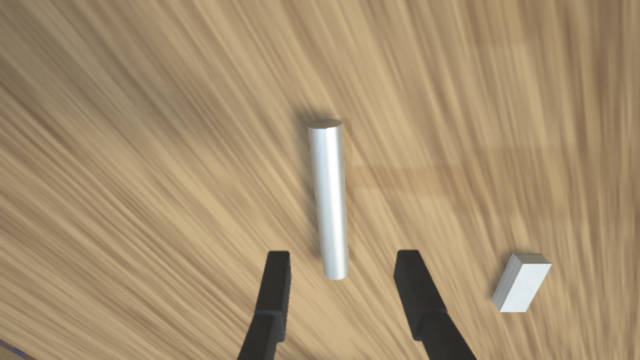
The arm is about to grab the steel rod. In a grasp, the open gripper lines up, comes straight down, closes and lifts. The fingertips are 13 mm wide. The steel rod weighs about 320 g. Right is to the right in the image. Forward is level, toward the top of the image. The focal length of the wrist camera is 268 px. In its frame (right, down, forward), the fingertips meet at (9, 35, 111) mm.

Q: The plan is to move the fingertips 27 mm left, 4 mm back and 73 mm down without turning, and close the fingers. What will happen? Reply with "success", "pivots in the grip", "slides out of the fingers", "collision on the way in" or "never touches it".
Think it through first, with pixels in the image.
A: Open fingertips: (259, 186) and (324, 186)
Their height above the table: 13 mm
Way in: a finger hits the steel rod at (329, 181).
Answer: collision on the way in

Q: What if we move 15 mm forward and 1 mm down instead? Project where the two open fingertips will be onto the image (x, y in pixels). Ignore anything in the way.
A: (289, 235) and (399, 234)

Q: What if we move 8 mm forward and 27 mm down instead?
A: (294, 210) and (382, 209)

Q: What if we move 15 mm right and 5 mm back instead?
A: (326, 273) and (427, 272)
